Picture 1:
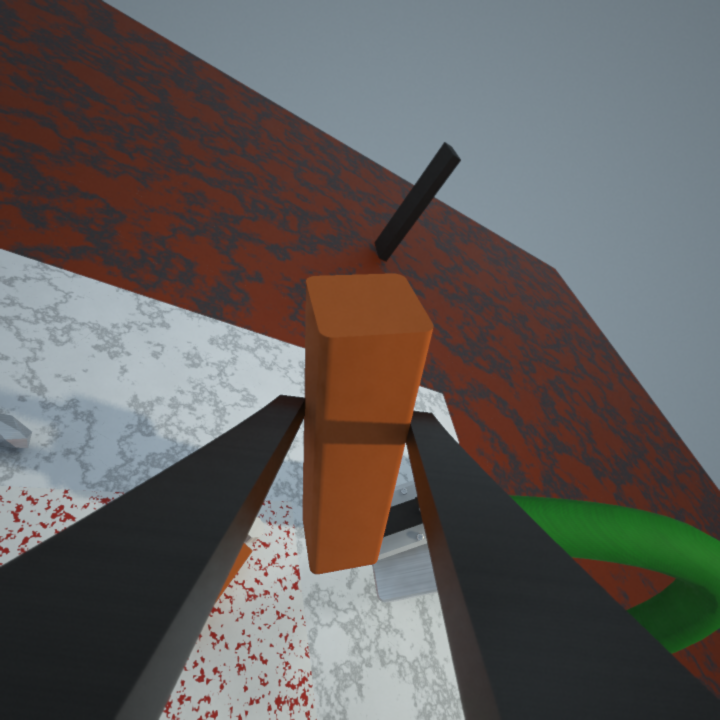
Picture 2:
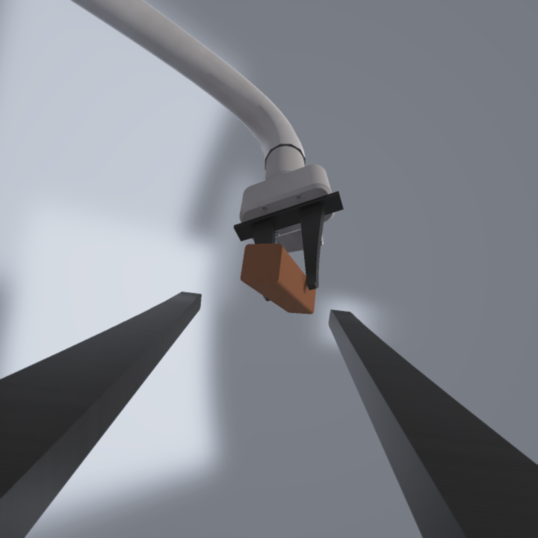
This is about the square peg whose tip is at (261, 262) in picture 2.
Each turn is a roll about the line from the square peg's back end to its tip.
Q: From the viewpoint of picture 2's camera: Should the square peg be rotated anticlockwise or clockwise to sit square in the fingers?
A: Anticlockwise

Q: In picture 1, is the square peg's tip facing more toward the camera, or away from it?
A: Away

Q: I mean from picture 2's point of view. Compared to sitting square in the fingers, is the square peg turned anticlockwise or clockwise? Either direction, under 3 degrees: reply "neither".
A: Clockwise

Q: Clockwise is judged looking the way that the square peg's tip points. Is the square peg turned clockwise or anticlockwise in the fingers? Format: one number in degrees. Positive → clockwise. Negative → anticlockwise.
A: -17

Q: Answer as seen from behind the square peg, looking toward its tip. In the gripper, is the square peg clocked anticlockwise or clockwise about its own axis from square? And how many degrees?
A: Anticlockwise, 17 degrees

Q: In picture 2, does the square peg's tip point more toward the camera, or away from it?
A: Toward
